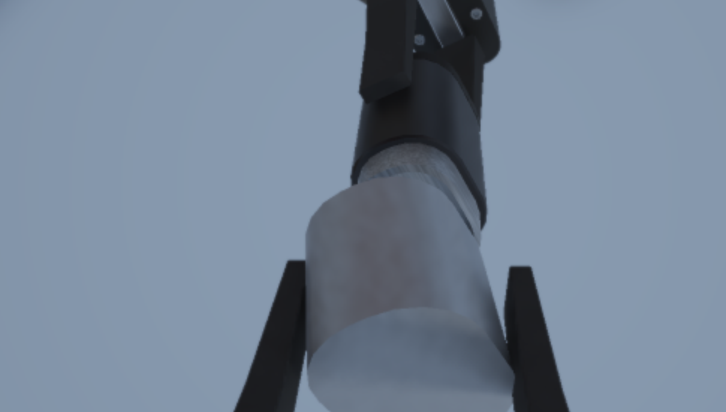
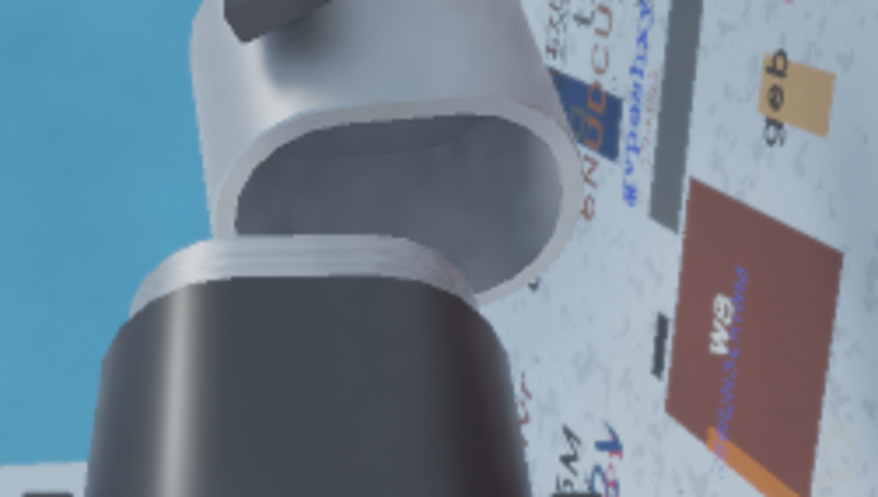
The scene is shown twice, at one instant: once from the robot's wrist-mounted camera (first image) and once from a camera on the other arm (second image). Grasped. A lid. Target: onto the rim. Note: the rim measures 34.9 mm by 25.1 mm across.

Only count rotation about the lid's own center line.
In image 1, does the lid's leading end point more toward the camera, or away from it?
away
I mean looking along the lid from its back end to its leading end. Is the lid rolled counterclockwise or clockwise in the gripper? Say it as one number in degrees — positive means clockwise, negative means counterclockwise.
-27
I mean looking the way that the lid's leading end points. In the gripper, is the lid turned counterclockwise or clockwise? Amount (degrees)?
27° counterclockwise
